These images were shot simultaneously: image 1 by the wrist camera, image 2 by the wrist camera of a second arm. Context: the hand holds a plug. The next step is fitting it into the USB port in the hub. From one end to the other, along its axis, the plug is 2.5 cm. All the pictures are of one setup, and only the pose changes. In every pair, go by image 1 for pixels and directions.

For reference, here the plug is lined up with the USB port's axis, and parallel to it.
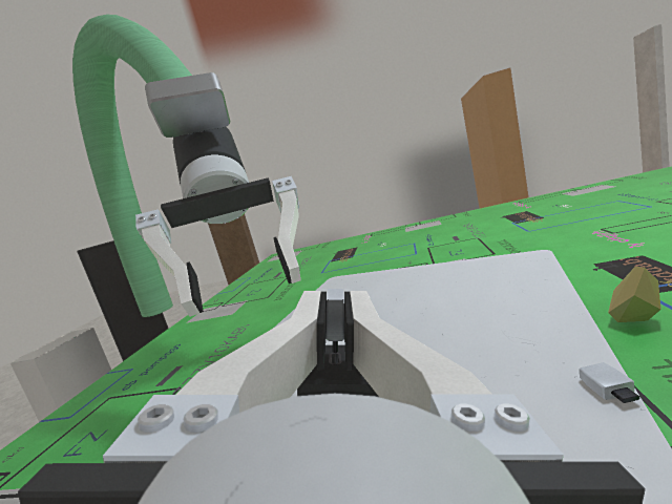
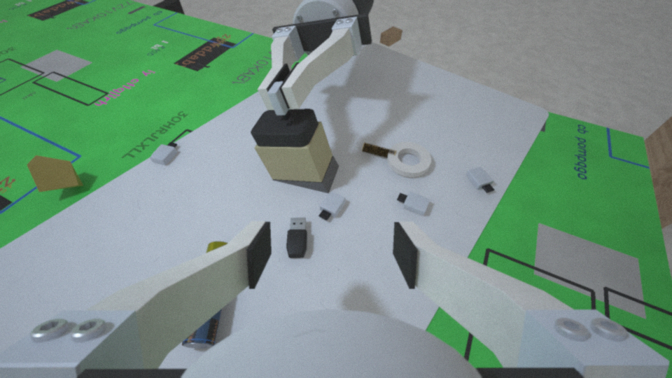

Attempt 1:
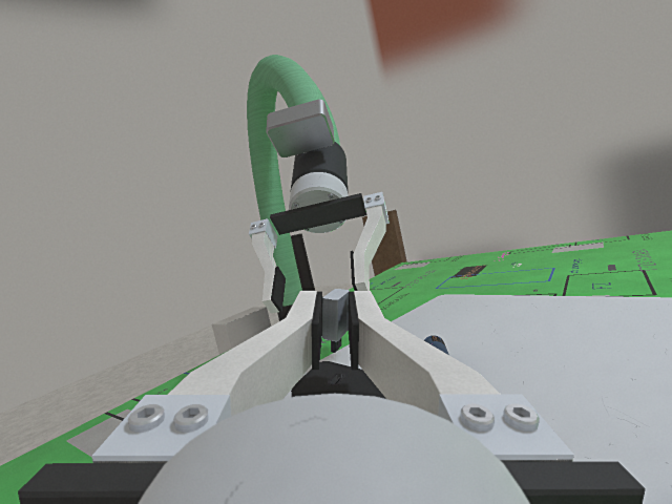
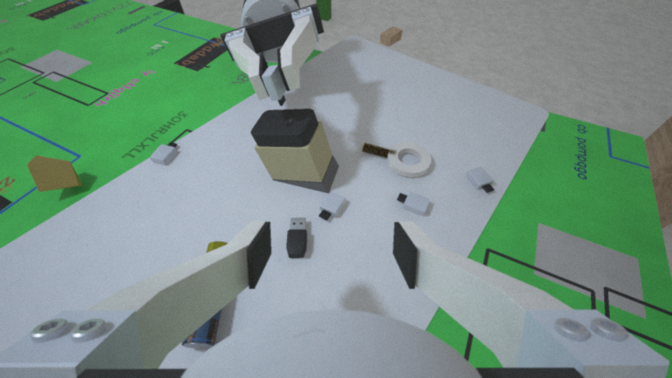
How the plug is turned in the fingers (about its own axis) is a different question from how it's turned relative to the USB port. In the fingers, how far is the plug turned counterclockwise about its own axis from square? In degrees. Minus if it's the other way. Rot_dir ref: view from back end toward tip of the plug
-23

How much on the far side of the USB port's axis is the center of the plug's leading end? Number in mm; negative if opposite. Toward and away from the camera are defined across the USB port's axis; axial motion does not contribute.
-2.1
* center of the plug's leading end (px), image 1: (336, 348)
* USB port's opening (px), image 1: (336, 378)
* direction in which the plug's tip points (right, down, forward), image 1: [-0.01, 0.98, 0.21]

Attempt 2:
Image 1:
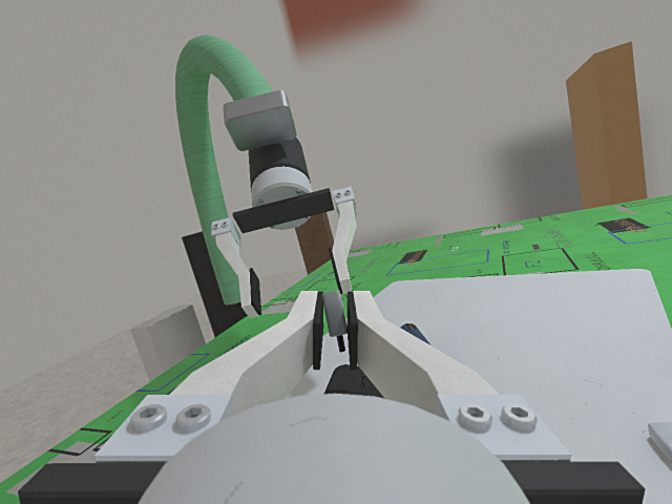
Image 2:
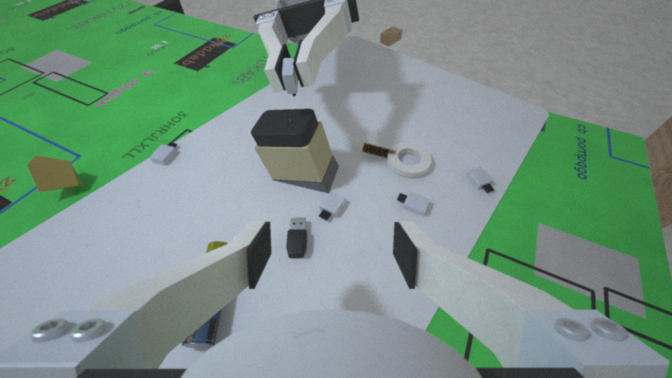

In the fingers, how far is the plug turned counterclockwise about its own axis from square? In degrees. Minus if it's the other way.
-2

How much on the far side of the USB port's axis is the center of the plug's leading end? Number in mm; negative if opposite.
-7.7
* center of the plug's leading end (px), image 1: (342, 350)
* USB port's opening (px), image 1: (362, 381)
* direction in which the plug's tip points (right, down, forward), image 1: [0.20, 0.97, -0.12]

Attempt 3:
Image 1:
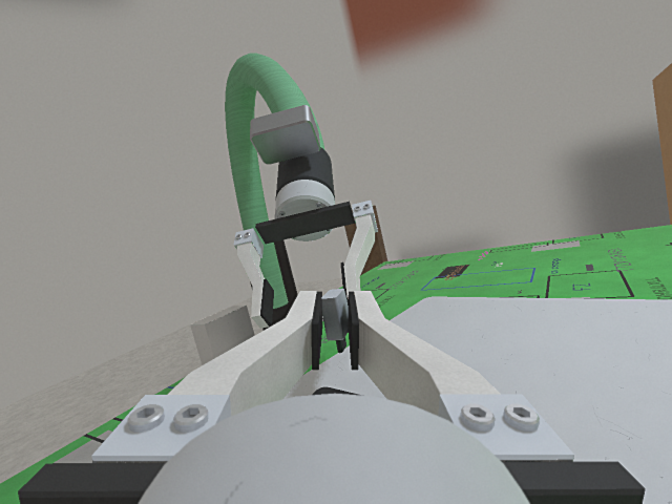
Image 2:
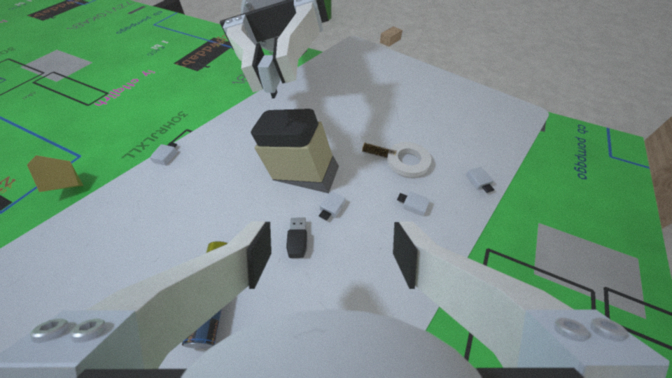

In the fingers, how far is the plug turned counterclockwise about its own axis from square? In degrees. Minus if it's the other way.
-16

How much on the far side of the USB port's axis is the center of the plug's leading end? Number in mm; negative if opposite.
3.7
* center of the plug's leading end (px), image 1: (342, 349)
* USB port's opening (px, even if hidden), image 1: (338, 407)
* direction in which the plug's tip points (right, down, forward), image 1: [0.17, 0.98, 0.13]
